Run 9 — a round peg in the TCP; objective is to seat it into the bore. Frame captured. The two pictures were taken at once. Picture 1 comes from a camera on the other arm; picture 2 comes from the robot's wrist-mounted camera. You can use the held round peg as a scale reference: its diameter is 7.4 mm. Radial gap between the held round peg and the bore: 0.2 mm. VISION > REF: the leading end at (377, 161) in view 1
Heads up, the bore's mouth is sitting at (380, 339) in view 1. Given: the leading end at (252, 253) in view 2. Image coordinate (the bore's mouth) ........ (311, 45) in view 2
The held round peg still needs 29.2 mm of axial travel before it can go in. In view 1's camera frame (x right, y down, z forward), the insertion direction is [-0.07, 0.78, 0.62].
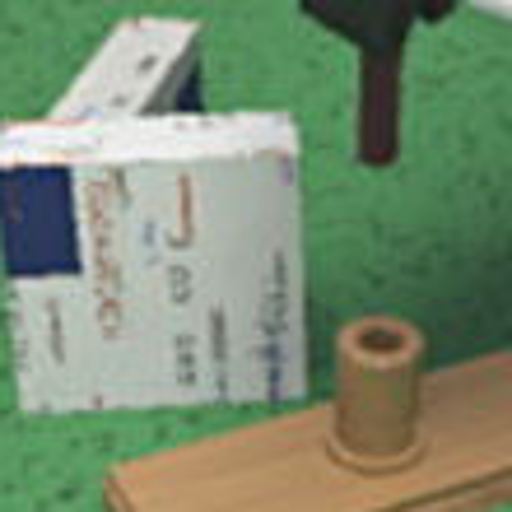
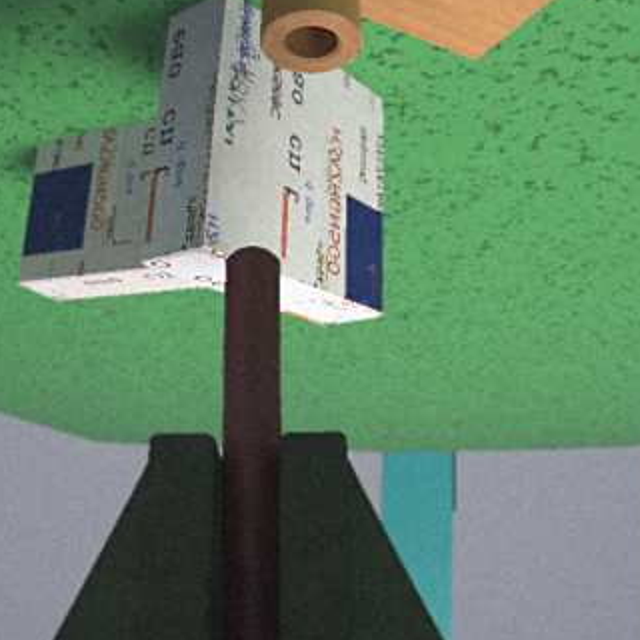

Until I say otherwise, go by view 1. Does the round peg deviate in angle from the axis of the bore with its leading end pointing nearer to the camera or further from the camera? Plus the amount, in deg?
0°

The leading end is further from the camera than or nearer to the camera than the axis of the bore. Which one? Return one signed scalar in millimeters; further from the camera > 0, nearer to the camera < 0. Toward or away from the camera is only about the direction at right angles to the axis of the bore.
11

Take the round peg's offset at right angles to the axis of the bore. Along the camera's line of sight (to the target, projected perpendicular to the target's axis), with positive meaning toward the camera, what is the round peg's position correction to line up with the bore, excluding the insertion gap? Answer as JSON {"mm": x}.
{"mm": 11}
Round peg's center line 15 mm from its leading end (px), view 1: (380, 82)
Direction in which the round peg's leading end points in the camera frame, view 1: [-0.07, 0.78, 0.62]
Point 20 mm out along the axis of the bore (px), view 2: (313, 166)
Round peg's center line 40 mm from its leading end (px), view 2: (253, 560)
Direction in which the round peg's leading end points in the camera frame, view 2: [-0.03, -0.92, 0.38]
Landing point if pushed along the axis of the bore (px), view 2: (256, 75)
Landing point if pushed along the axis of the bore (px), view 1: (371, 303)
